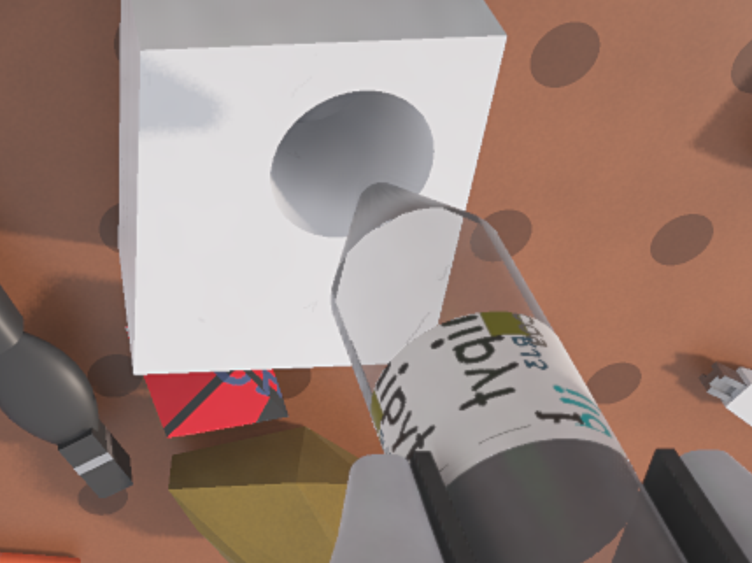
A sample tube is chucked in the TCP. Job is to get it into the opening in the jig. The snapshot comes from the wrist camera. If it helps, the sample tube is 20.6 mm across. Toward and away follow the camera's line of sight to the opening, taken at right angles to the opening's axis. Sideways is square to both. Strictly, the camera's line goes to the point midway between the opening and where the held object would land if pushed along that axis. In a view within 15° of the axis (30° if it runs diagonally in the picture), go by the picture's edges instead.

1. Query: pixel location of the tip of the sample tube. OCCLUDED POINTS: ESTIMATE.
(377, 199)

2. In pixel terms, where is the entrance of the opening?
(351, 167)

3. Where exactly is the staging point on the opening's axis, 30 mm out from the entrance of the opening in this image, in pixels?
(401, 294)

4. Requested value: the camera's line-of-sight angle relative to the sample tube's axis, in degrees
36°

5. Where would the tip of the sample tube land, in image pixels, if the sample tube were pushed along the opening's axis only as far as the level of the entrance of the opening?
(355, 144)

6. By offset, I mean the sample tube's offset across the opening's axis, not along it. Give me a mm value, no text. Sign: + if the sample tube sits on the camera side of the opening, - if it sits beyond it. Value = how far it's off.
3.1

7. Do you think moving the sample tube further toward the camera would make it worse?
Yes

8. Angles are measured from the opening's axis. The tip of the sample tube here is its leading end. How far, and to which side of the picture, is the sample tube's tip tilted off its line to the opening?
2° to the left

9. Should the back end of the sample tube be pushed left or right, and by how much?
Left, 2°

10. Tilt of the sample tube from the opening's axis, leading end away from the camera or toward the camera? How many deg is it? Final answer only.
toward, 1°
